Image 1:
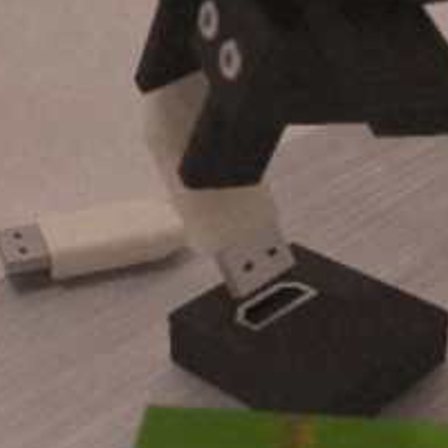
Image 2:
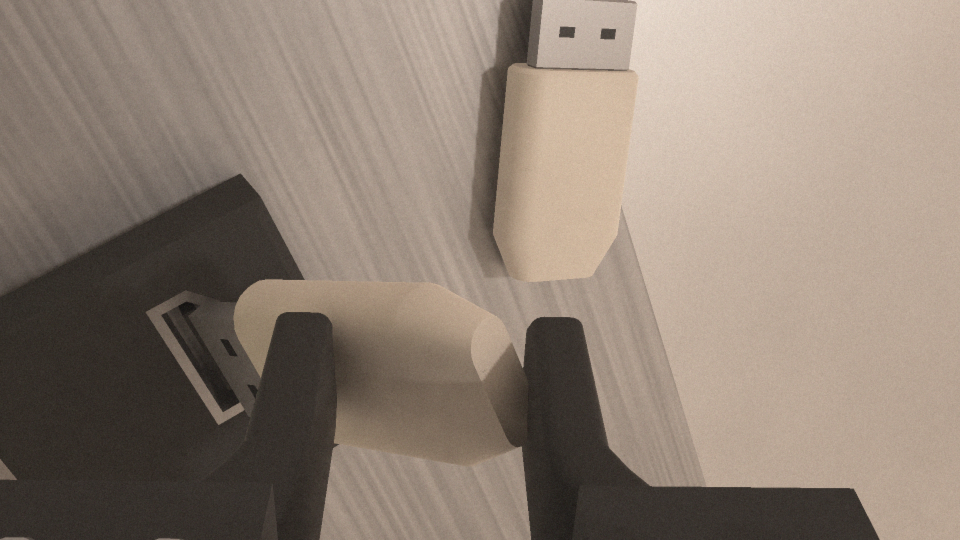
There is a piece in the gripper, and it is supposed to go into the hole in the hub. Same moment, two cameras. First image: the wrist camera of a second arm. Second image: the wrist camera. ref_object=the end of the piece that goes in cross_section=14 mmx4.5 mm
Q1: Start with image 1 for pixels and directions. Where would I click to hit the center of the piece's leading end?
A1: (262, 282)
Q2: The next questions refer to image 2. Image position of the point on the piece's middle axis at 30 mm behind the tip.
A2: (436, 375)
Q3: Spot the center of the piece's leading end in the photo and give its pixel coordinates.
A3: (232, 354)
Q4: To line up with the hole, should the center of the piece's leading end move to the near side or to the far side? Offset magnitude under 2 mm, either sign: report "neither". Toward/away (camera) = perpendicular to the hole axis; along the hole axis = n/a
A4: neither
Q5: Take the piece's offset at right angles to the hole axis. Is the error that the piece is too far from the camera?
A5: No
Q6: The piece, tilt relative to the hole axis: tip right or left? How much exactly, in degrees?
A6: left, 30°
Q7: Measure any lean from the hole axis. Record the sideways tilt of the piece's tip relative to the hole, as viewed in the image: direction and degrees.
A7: Left, 30°
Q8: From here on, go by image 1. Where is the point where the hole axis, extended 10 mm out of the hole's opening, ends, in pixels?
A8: (272, 255)
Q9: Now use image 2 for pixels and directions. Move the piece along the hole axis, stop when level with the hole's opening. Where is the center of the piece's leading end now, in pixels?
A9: (225, 340)
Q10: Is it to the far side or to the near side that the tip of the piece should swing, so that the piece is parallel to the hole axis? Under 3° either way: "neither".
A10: near side
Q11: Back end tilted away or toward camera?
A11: toward
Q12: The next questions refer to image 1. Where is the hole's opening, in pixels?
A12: (272, 303)
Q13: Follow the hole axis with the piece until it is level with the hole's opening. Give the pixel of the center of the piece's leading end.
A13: (262, 301)
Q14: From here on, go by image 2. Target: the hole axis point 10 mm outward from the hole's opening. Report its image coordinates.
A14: (230, 392)
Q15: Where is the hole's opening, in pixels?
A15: (212, 354)
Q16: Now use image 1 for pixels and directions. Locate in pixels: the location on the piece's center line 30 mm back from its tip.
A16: (191, 126)
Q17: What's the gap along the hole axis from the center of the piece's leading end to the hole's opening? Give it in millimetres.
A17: 3.9 mm
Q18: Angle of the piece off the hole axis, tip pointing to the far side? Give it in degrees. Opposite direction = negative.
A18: -20
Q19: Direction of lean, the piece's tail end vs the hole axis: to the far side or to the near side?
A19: far side
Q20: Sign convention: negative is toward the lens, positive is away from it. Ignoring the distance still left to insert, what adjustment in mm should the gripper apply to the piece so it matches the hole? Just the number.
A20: -0.8
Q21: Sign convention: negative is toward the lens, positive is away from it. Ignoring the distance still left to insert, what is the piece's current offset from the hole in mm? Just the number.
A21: 0.8
